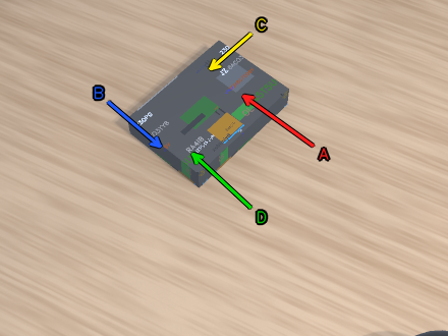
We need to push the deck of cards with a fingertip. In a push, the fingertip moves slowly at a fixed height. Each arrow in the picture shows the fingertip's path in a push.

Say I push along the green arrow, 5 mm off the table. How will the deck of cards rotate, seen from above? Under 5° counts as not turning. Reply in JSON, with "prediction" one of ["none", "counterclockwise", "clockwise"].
{"prediction": "clockwise"}
